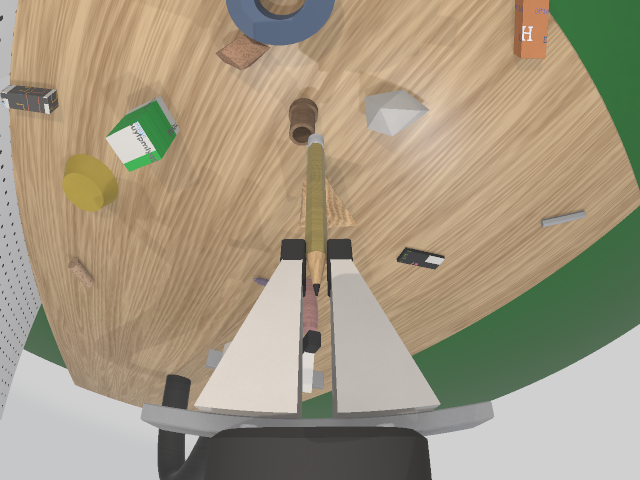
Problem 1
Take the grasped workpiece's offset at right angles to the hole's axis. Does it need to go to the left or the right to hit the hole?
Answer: left
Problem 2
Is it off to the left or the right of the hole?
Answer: right
